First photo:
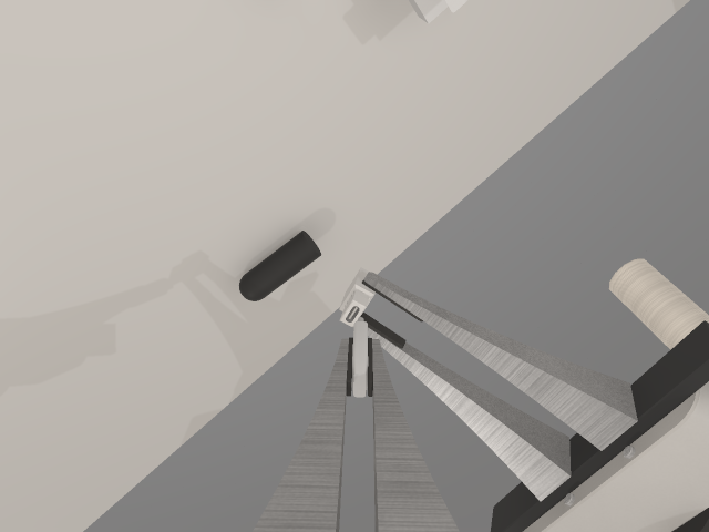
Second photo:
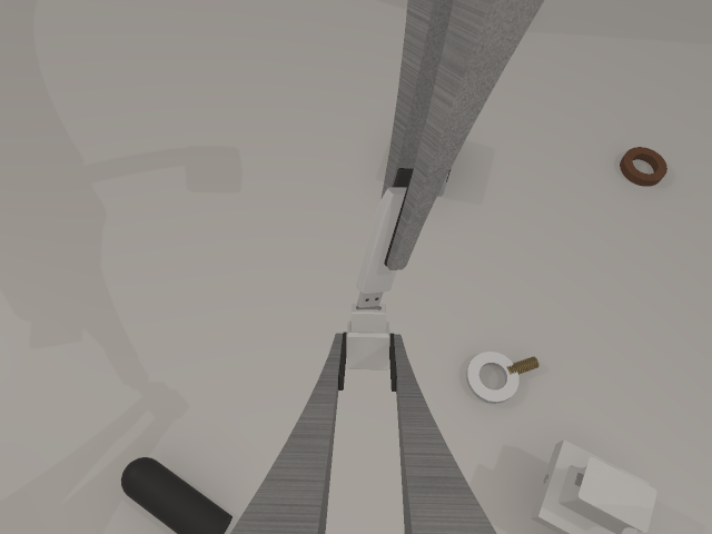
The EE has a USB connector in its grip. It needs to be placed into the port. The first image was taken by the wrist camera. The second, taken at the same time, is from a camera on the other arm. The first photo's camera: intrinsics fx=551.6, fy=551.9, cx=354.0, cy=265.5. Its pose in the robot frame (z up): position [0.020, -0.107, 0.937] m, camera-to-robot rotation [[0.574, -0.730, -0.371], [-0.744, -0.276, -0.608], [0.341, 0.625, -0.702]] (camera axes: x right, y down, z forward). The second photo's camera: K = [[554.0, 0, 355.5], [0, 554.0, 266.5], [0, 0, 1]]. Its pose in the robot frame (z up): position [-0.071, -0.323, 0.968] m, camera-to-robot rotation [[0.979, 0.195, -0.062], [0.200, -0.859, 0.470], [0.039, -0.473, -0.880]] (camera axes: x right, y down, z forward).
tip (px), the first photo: (360, 326)
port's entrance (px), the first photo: (352, 314)
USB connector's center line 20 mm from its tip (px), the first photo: (360, 351)
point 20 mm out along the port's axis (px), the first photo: (342, 344)
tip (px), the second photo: (368, 304)
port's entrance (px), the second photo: (368, 307)
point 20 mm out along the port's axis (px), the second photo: (369, 256)
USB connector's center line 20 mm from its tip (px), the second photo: (383, 255)
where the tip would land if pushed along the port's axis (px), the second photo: (367, 315)
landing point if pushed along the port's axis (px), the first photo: (362, 320)

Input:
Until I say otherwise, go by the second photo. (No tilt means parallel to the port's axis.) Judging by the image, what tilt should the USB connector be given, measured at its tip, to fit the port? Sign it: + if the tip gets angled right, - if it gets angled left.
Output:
13°

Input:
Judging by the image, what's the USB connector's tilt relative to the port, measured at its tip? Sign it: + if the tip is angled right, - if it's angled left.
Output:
-13°

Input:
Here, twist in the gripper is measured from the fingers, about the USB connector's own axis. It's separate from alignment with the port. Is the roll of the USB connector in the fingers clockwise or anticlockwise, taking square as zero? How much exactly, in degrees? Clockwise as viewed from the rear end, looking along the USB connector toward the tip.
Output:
0°

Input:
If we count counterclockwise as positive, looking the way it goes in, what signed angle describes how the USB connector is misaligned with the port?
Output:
28°

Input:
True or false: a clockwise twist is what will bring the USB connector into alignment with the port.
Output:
True

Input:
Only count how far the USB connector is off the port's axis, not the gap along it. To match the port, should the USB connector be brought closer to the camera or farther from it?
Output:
Farther

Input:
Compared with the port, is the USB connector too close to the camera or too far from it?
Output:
Too close

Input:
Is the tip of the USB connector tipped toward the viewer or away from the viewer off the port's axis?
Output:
away

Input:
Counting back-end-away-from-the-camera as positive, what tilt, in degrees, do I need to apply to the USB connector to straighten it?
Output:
4 degrees

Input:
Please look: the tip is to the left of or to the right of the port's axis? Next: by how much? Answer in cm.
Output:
0.0 cm
